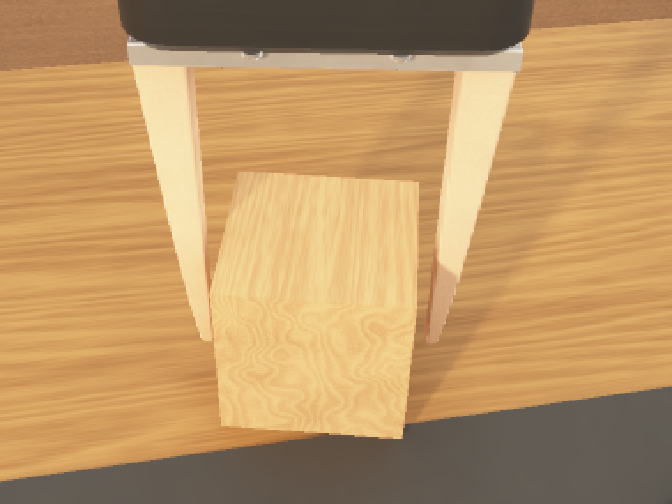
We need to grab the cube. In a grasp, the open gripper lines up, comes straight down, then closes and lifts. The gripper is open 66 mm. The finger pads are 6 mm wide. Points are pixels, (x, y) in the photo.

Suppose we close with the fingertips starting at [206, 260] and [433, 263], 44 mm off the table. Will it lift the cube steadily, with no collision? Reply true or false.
true
